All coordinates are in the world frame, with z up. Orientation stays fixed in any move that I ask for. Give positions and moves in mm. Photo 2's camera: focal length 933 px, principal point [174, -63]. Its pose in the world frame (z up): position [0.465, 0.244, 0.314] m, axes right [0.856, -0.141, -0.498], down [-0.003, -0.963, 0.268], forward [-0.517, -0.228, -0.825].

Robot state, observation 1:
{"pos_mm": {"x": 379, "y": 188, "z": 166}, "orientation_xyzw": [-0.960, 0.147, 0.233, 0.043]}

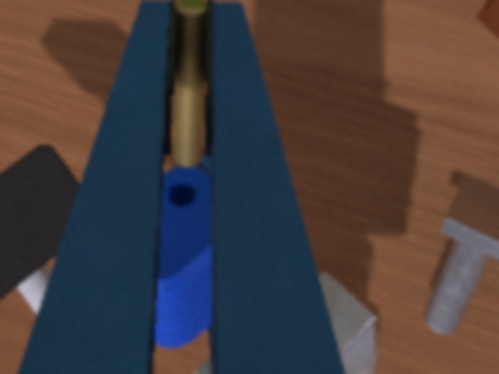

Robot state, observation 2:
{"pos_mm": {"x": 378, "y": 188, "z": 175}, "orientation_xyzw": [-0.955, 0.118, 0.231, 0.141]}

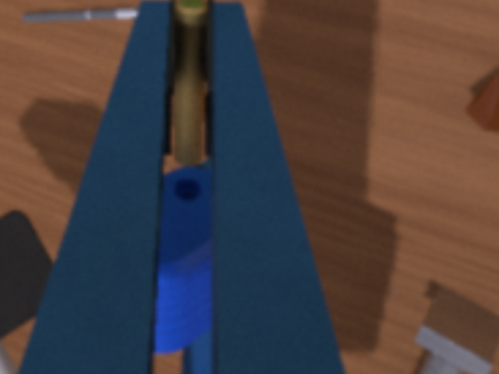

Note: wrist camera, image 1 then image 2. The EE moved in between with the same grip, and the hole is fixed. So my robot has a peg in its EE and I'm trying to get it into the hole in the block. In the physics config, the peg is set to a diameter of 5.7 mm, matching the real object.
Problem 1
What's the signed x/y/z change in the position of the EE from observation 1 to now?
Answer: {"x": -1, "y": 0, "z": 9}

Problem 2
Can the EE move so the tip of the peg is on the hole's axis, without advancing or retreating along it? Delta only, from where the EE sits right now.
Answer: {"x": 0, "y": 0, "z": 0}
